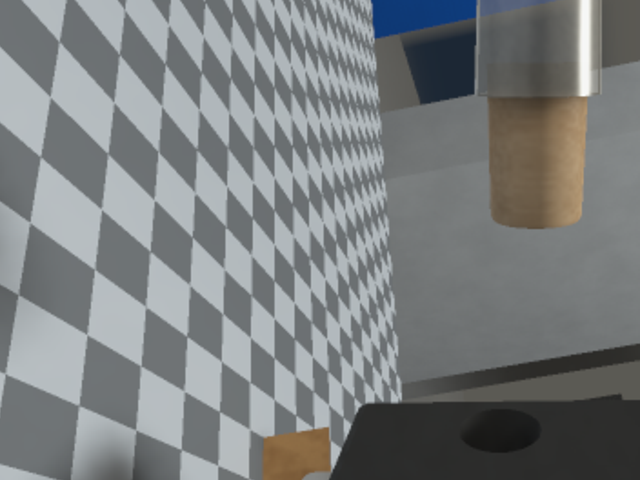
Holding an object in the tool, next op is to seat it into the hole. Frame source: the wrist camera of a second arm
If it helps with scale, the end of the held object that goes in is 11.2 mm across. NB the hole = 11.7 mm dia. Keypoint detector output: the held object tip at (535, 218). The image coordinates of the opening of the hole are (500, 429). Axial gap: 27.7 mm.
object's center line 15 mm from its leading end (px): (537, 77)
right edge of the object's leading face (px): (578, 218)
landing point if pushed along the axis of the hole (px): (533, 411)
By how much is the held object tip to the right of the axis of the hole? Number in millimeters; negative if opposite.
4.8
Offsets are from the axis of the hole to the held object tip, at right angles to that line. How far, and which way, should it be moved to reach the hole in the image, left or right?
4.8 mm left
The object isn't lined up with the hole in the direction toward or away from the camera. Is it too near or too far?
Too far
